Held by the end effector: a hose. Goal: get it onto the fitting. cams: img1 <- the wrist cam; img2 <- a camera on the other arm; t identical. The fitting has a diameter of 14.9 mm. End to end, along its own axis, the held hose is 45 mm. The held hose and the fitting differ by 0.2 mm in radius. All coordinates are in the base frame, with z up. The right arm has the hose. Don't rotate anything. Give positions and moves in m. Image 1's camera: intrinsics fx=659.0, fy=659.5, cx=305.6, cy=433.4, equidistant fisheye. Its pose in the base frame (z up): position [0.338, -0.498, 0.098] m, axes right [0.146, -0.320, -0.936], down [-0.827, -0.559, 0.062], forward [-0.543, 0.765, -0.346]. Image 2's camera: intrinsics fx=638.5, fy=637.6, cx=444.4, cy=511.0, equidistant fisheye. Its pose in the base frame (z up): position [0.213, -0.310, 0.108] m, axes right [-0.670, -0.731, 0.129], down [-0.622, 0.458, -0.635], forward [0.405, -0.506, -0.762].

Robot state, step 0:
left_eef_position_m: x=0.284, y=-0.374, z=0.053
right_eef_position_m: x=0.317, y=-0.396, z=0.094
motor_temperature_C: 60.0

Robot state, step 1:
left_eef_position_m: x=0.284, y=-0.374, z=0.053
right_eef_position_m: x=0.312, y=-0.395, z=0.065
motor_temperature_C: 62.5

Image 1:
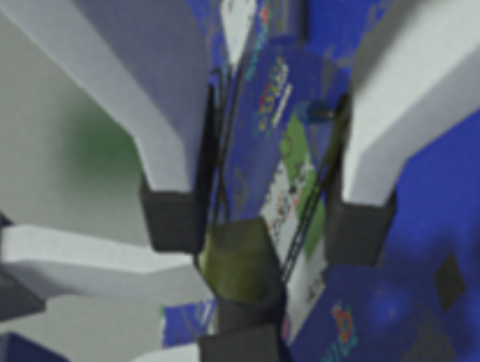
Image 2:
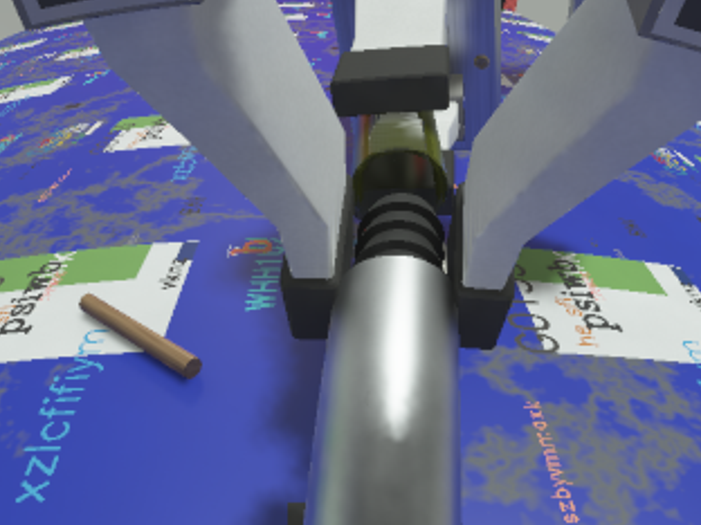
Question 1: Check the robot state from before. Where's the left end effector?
x=0.284, y=-0.374, z=0.053
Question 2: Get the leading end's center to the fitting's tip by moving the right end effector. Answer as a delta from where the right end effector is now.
x=-0.006, y=0.004, z=-0.003
